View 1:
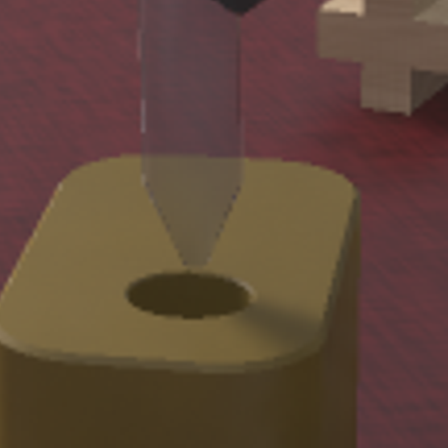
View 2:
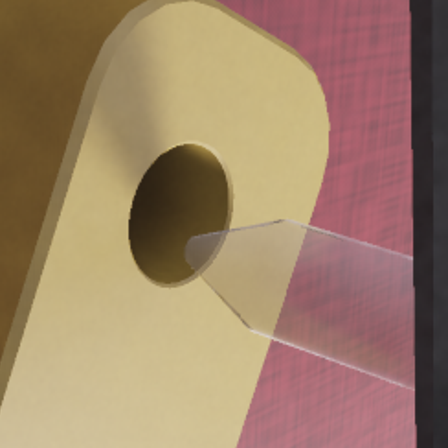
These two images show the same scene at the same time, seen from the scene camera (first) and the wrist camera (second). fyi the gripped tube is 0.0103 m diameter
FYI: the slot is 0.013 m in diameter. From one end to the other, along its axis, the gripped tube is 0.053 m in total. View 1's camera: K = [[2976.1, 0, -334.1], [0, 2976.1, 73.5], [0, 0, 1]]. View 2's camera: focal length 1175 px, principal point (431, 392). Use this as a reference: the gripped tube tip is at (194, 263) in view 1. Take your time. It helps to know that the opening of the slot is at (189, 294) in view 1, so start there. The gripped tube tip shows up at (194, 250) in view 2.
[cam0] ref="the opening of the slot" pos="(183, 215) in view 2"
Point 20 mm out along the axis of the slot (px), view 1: (190, 114)
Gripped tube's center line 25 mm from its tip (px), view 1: (189, 38)
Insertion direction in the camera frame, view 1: [0.05, 0.95, 0.30]
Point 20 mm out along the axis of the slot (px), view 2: (360, 275)
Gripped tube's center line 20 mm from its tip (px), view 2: (377, 311)
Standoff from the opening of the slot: 3 mm
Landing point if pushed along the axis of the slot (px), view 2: (173, 242)
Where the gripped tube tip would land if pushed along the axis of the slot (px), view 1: (194, 285)
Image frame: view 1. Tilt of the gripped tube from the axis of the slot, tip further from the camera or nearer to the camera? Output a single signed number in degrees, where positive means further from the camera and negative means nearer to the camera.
1
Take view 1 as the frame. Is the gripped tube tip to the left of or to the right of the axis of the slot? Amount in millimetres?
Right, 1 mm
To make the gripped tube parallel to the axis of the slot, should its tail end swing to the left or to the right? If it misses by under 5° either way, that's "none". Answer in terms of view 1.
none
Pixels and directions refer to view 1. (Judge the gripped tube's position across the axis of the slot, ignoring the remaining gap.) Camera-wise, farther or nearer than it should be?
Farther
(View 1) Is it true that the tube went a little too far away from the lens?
Yes
